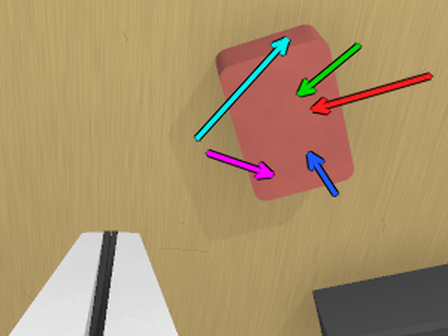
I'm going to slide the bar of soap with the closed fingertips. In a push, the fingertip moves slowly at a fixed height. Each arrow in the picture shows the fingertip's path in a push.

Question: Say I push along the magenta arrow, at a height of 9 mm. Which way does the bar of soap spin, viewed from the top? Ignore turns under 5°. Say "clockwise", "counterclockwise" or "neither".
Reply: counterclockwise
